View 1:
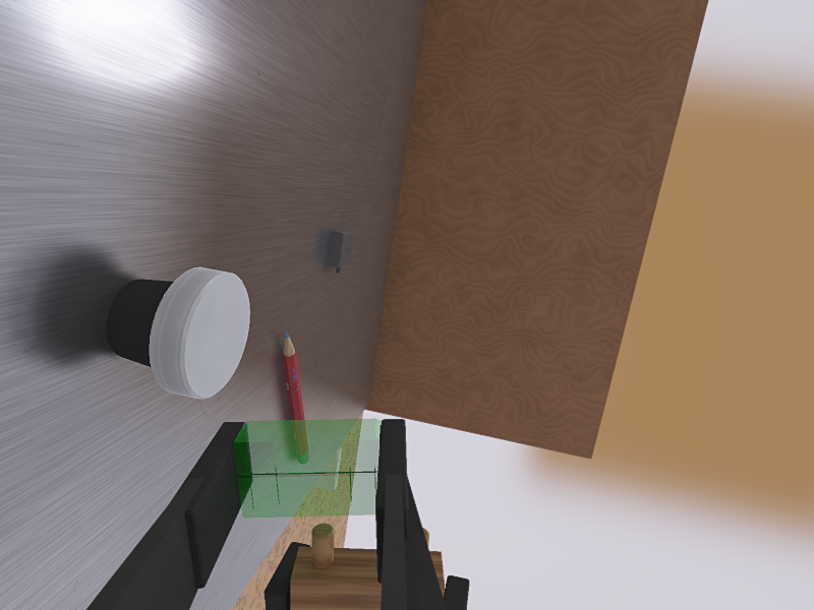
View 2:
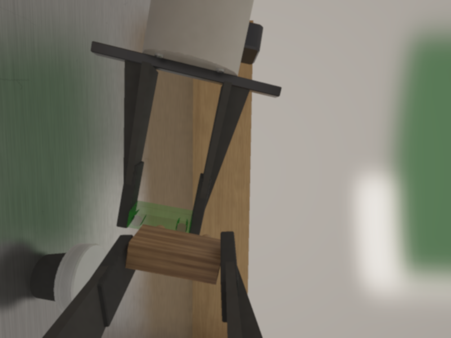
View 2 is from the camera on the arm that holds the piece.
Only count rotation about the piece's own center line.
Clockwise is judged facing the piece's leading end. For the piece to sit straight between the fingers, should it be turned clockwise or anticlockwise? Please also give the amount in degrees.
14° clockwise

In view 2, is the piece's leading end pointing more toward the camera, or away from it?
Away

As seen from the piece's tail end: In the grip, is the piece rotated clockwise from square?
Yes
